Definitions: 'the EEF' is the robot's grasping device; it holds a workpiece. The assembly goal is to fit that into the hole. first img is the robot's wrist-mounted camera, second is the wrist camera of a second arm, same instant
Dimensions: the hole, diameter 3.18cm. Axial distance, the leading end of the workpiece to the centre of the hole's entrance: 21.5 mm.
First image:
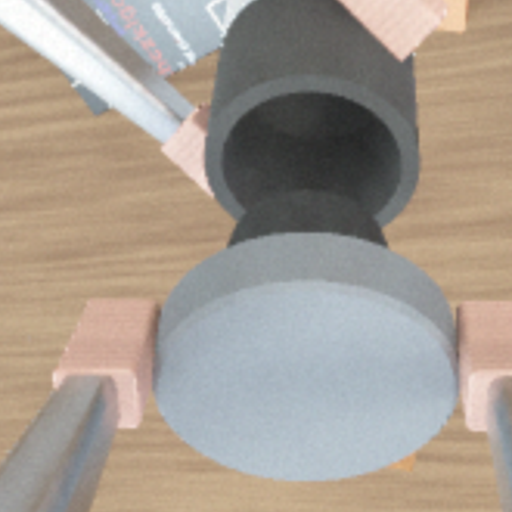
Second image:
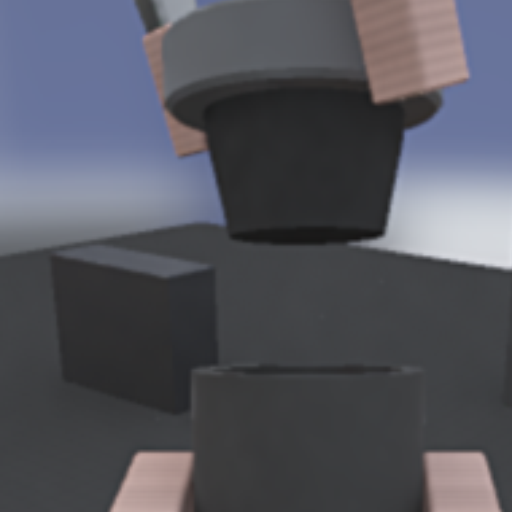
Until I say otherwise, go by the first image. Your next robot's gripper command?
It's lined up and straight, so guide it straight in.
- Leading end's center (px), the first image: [308, 250]
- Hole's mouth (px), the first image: [311, 167]
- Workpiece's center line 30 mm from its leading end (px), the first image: [307, 393]
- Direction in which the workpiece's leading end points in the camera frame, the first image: [-0.03, -0.73, 0.69]
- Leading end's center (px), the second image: [307, 236]
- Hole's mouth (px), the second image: [308, 369]
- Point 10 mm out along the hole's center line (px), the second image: [308, 308]
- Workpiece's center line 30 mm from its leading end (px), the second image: [303, 44]
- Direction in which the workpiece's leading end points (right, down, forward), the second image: [0.02, 0.99, 0.10]
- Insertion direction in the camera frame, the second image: [0.00, 0.99, 0.13]
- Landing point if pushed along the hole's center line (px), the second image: [308, 369]
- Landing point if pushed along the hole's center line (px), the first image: [312, 167]
